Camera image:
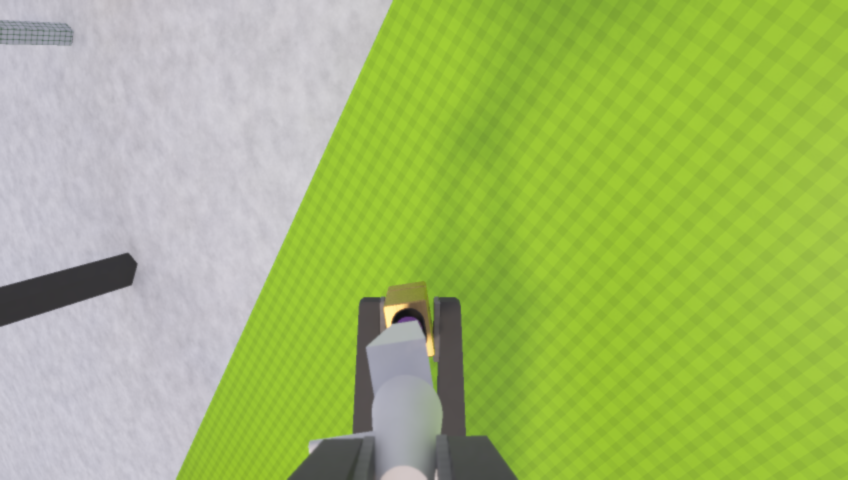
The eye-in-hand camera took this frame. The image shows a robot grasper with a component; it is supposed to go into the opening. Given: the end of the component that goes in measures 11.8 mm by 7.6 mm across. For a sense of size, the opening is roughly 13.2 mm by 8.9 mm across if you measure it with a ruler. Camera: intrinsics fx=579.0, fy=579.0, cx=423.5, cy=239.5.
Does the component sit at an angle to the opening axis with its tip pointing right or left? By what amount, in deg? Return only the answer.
0°

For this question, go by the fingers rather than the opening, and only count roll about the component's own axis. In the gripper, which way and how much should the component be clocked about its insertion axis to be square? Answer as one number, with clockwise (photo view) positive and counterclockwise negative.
8°

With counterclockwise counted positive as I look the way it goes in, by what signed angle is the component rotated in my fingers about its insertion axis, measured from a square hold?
8°

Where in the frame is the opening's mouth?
(409, 331)

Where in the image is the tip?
(409, 333)

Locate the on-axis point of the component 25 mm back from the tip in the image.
(409, 362)

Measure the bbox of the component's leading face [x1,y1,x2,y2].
[399, 319, 420, 347]

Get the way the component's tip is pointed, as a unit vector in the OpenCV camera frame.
[-0.01, -0.12, 0.99]

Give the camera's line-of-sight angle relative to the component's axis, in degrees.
16

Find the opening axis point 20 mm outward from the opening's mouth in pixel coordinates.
(407, 353)

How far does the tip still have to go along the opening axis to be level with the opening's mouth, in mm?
1 mm

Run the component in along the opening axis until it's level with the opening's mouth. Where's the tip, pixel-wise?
(410, 332)
